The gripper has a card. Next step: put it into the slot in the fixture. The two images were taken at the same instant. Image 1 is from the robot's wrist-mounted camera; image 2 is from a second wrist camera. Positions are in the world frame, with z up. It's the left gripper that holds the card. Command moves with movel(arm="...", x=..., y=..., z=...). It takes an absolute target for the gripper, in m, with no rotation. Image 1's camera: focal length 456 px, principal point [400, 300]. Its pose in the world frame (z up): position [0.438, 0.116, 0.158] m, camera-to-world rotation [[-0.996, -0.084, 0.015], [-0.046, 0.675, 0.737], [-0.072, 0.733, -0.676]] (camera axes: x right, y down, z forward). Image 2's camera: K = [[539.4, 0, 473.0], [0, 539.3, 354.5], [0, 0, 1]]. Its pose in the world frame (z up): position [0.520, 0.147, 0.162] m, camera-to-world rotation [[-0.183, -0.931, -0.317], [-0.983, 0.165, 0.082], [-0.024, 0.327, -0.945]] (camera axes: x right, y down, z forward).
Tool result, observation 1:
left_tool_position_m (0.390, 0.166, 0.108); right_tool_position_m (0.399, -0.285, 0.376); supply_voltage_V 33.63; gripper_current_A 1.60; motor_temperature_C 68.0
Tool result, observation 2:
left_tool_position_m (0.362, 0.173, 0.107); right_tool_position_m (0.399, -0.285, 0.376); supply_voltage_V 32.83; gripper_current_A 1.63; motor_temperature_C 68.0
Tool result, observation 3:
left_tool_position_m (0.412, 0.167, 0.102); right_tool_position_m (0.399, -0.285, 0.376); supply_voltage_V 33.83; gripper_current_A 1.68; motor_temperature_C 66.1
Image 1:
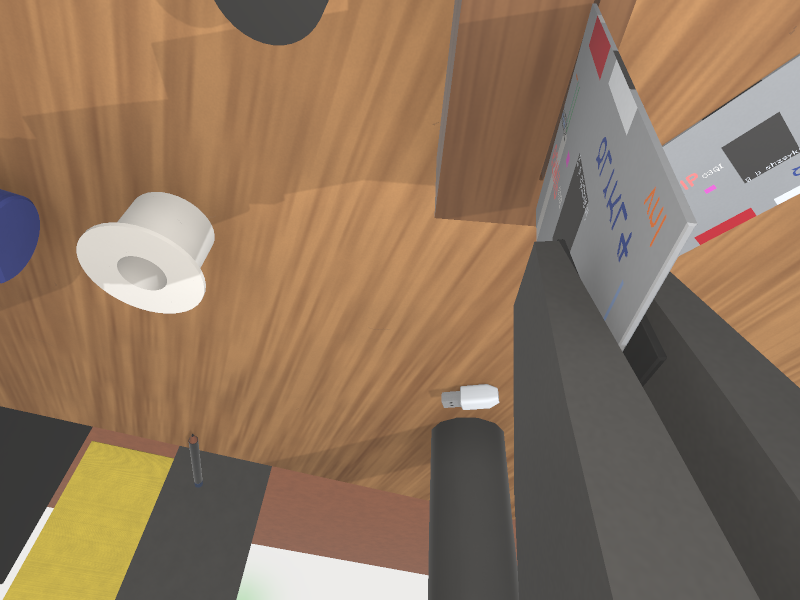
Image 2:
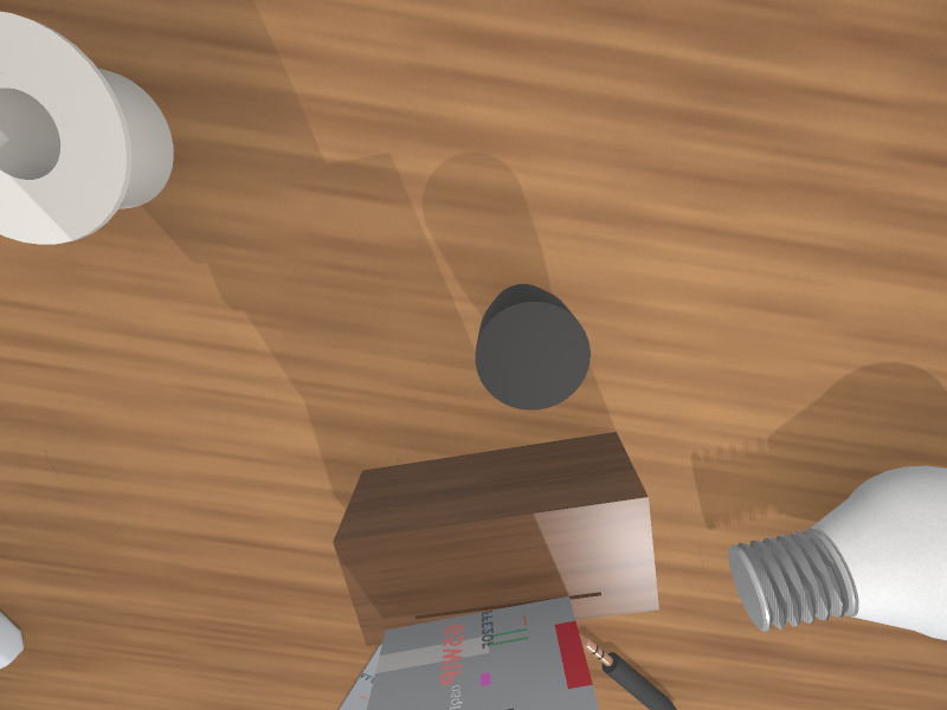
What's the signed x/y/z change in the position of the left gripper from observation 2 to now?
(0.050, -0.006, -0.005)
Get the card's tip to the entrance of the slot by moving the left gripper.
movel(arm="left", x=0.412, y=0.158, z=0.101)
